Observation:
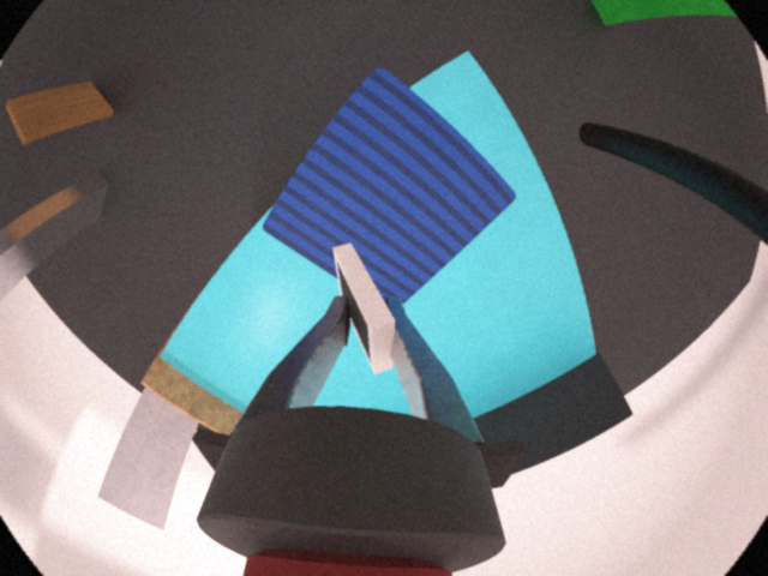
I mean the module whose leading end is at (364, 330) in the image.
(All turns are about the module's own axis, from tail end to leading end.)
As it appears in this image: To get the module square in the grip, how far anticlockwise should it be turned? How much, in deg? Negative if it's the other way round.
-23
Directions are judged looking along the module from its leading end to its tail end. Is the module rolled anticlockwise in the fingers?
No
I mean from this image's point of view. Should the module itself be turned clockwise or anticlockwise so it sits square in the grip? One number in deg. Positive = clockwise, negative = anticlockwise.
23
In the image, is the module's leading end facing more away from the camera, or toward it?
Away
